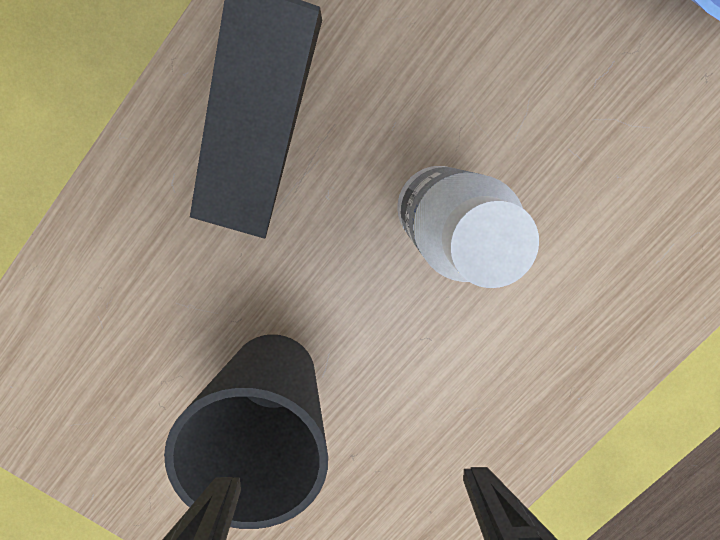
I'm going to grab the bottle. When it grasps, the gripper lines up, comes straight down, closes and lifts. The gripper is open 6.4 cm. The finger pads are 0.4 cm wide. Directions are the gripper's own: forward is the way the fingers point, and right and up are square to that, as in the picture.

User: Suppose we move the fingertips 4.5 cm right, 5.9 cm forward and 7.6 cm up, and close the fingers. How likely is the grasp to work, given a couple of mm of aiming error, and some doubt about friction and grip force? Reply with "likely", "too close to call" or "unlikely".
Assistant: too close to call

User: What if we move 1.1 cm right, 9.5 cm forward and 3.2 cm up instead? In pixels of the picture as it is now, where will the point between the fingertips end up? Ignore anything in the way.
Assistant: (370, 281)

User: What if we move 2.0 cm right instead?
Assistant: (422, 475)

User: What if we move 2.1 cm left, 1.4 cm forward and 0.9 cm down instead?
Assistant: (287, 475)

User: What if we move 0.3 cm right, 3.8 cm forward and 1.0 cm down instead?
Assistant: (359, 432)

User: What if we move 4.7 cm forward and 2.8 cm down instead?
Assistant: (351, 459)

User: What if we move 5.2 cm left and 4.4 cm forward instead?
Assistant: (211, 405)

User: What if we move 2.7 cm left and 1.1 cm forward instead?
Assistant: (264, 458)
